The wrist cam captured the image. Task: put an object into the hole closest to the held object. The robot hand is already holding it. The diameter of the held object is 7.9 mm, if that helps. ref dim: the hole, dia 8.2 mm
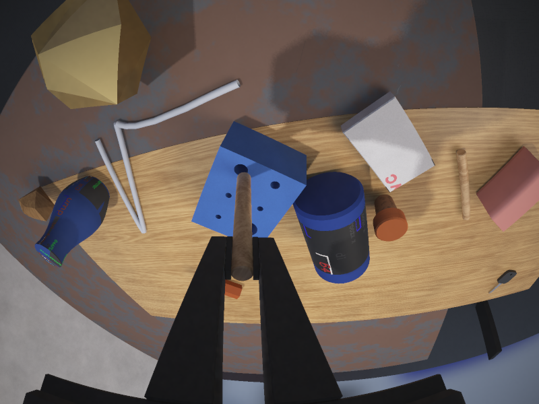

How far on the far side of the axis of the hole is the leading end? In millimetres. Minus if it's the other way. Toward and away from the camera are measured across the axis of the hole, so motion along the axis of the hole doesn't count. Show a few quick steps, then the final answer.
Leading end at [243, 178], hole at [241, 170]
Gap along the axis ≈ 4.2 mm
Pushed straight in, it lands at [245, 173]
Its miss has a component of 2.1 px farther from the camera
Scale that way ≈ 1.4 px/mm
Offset = 2.1 / 1.4 = 1.5 mm
Answer: 1.5
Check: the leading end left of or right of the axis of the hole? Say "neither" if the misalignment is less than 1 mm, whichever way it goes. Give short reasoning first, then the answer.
Leading end at [243, 178], hole at [241, 170]
Gap along the axis ≈ 4.2 mm
Pushed straight in, it lands at [245, 173]
Its miss has a component of 5.3 px right
Scale that way ≈ 1.74 px/mm
Offset = 5.3 / 1.74 = 3.0 mm
Answer: Right
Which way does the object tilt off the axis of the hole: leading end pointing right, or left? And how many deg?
Left, 7°
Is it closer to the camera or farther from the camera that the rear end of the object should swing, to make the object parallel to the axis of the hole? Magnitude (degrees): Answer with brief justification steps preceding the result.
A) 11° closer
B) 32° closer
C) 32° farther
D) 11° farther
Leading end at [243, 178]
50 mm back along its center line: [242, 235]
If it were straight, that would be at [223, 246]
The difference has a component of 14.2 px closer to the camera
At about 1.48 px/mm, that's 14.2 / 1.48 = 9.6 mm
Its rear end leans asin(9.6 / 50) = 11° that way, so its leading end points farther from the camera
Answer: D
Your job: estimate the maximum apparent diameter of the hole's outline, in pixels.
14 px
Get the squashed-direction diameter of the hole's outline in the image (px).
11 px
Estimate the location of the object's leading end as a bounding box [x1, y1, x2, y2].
[238, 172, 249, 183]
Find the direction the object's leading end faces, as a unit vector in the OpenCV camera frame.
[-0.07, -0.57, 0.82]
